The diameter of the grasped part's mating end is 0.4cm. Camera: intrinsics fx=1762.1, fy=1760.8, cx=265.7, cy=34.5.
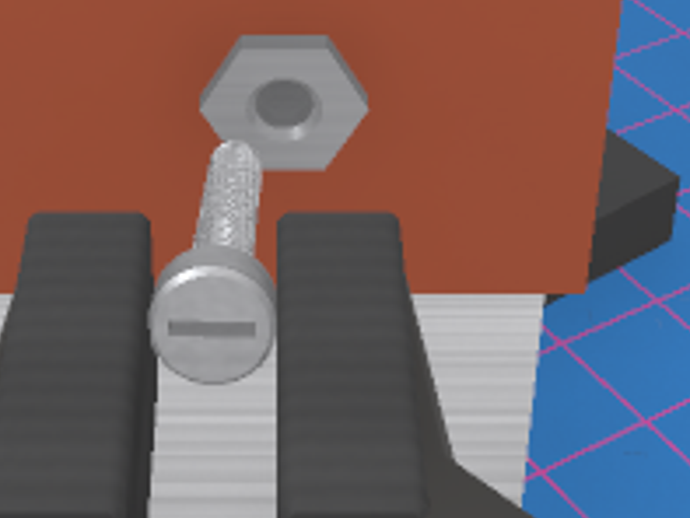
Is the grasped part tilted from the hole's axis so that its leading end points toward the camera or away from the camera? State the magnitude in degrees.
16.8° away
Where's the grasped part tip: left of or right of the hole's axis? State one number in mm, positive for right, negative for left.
-3.6
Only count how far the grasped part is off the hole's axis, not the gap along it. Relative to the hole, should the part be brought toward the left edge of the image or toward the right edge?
It should be brought toward the right edge.
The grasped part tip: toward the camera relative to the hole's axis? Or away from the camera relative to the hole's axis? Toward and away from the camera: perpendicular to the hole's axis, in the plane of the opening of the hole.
away
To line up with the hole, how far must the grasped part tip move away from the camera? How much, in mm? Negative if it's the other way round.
-3.2
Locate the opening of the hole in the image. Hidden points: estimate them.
(284, 110)
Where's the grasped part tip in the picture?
(235, 164)
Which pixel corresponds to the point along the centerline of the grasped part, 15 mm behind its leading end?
(224, 241)
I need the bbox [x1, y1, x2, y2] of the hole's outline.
[255, 86, 313, 133]
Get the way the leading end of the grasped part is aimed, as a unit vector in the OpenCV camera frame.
[0.03, -0.27, 0.96]
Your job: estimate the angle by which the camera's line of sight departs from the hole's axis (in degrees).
34.8
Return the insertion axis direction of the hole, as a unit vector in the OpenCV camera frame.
[0.00, -0.53, 0.84]
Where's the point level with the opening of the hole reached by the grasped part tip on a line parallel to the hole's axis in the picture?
(236, 145)
